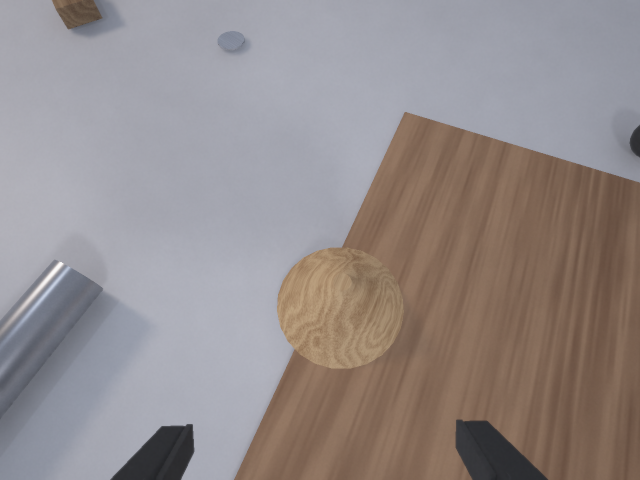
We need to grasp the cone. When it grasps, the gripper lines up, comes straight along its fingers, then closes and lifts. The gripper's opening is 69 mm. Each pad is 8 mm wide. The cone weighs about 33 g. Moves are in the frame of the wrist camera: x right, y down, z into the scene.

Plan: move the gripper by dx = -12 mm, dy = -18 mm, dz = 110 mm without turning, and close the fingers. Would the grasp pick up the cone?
No

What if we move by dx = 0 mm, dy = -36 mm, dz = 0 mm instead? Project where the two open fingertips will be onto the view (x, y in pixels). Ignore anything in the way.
(194, 299) and (455, 295)

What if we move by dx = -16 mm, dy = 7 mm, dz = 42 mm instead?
(186, 401) and (373, 398)

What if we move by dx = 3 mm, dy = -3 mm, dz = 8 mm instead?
(213, 411) and (455, 406)

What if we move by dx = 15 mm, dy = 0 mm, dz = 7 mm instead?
(255, 425) and (501, 421)
